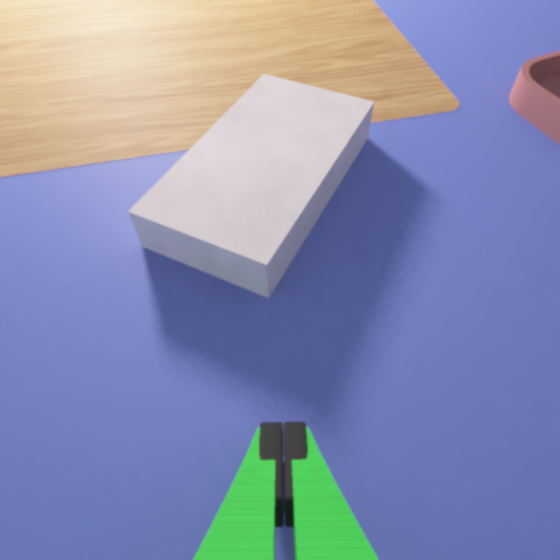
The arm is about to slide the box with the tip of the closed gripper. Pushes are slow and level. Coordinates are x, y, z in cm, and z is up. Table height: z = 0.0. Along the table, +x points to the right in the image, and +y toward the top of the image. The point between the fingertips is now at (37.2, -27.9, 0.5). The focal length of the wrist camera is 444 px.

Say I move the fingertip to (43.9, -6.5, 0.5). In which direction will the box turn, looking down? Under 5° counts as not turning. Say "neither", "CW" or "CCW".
neither

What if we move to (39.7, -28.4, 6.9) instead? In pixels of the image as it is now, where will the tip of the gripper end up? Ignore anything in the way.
(393, 364)

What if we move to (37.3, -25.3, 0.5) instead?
(286, 365)
